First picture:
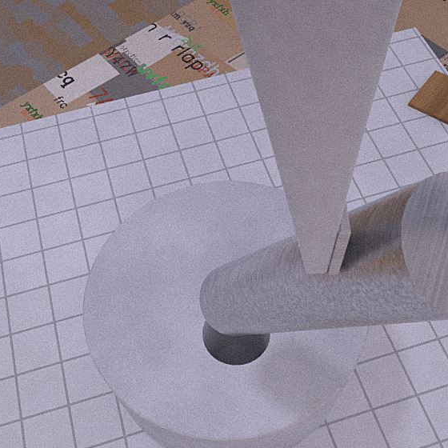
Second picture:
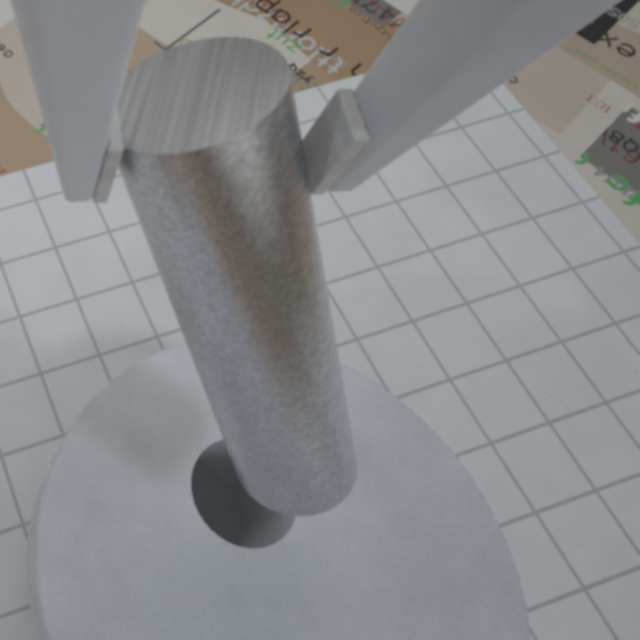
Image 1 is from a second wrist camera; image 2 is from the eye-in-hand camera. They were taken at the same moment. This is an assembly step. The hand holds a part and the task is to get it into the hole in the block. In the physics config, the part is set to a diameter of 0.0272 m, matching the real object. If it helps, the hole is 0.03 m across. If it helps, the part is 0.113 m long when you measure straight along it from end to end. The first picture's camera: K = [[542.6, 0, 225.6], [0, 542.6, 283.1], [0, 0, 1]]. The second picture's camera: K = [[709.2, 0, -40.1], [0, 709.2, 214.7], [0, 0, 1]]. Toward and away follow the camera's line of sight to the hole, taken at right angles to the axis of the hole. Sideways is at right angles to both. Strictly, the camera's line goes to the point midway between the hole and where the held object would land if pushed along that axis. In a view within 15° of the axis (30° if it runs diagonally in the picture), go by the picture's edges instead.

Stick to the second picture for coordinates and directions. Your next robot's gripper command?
Swing the part's back end 26 degrees toward the bottom of the picture and 16 degrees away from the viewer, pivoting on its tip. Shift the part 2 mm toward the bottom of the picture and 1 mm toward the viewer. Then slide it straight in.
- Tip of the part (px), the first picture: [233, 299]
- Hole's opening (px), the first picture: [236, 332]
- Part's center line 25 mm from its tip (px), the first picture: [261, 292]
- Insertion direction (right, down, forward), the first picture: [0.03, 0.47, 0.88]
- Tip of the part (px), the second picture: [293, 460]
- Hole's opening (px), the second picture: [243, 491]
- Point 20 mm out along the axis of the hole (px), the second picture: [267, 481]
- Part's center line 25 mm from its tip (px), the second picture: [277, 405]
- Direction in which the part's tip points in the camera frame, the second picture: [0.41, 0.69, 0.59]
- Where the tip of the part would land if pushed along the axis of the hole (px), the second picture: [243, 482]
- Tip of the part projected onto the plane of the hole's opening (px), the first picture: [235, 338]

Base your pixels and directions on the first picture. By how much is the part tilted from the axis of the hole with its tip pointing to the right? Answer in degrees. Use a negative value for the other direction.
-22

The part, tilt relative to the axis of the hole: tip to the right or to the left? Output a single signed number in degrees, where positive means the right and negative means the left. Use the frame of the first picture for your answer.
-22
